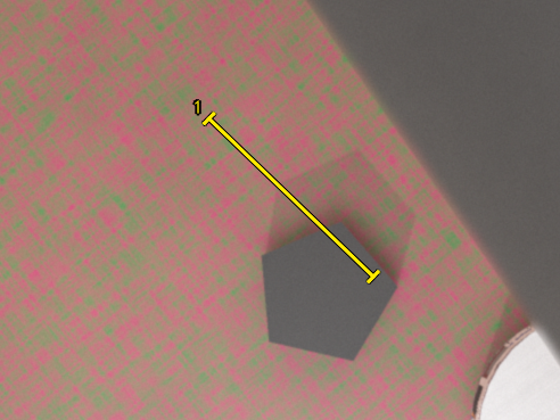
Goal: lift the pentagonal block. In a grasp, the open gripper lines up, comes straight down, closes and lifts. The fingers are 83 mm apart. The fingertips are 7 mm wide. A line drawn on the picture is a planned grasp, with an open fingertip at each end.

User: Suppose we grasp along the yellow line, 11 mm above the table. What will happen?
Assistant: A finger hits the pentagonal block on the way in.
